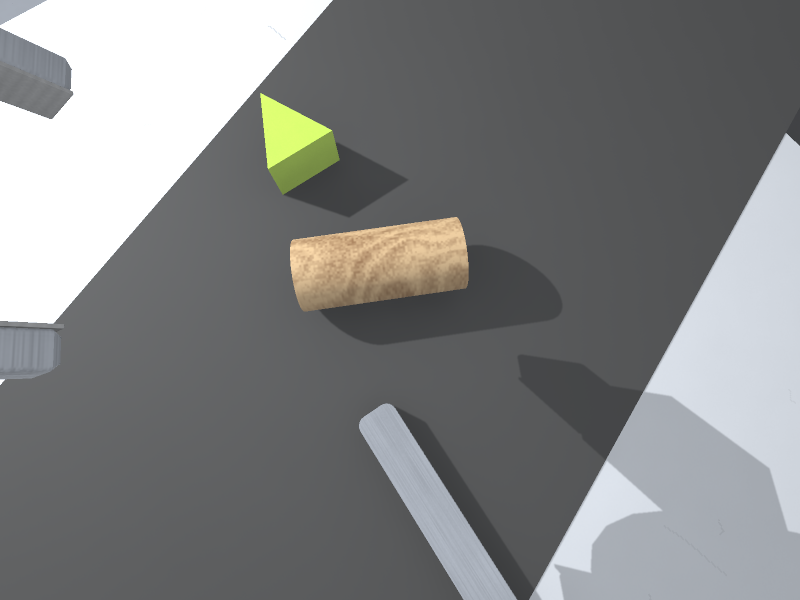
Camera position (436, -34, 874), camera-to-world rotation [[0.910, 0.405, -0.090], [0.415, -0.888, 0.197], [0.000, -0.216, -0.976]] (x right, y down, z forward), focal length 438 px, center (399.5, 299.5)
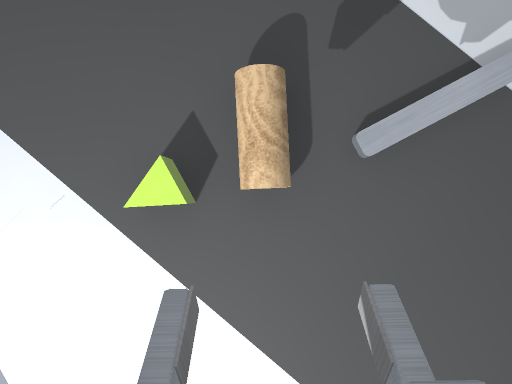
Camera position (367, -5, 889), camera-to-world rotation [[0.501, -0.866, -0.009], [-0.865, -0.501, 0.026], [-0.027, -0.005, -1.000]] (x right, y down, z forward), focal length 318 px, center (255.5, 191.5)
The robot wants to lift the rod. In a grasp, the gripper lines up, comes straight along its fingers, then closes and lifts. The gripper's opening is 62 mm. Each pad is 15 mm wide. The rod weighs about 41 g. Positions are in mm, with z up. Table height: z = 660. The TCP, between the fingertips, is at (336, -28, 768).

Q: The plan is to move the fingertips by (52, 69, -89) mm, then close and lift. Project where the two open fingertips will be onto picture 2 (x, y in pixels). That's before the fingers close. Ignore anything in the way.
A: (174, 134) and (267, 130)

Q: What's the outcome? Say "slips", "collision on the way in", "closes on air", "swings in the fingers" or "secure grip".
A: collision on the way in
